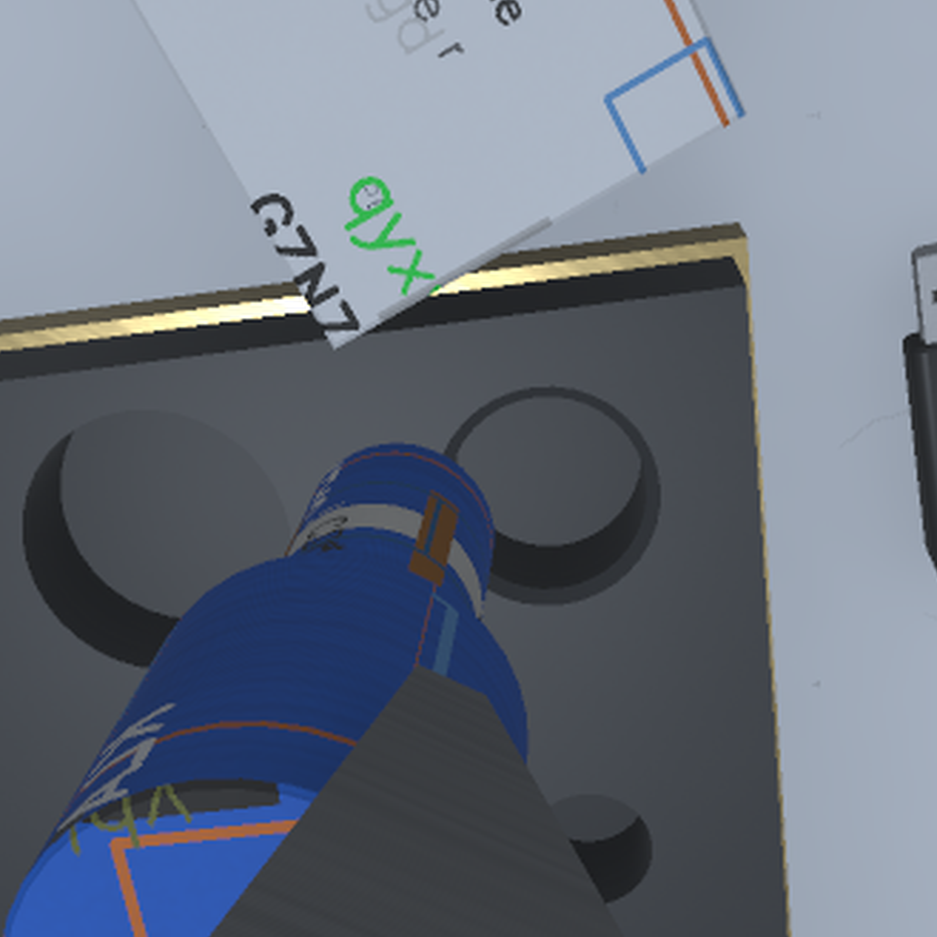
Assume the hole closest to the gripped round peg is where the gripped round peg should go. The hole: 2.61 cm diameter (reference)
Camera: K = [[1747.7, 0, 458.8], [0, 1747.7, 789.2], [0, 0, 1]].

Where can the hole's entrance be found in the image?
[546, 499]

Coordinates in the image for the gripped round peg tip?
[401, 530]

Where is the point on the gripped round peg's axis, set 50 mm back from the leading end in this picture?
[344, 710]

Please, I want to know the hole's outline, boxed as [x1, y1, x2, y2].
[447, 400, 646, 593]

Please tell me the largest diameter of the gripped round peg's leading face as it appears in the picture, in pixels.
153 px

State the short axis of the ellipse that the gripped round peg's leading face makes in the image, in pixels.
144 px

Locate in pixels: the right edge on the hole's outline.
[645, 514]

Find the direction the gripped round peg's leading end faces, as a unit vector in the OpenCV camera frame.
[0.07, -0.45, 0.89]

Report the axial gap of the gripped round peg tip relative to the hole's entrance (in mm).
28.9 mm

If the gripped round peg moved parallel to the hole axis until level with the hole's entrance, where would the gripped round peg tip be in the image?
[421, 459]

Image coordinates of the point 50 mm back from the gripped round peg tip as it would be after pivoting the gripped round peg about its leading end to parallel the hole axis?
[353, 706]

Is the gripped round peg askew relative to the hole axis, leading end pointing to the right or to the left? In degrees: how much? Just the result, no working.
right, 1 degree

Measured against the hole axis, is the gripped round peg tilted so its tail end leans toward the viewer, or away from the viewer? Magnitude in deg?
away, 1 degree

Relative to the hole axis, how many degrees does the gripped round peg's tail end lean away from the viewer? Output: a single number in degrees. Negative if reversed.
1

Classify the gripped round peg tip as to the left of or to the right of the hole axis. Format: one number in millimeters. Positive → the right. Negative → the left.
-17.0

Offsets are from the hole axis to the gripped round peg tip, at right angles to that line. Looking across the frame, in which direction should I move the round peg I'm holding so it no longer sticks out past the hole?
To the right.

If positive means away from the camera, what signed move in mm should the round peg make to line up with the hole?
+2.6 mm

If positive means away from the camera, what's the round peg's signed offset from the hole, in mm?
-2.6 mm
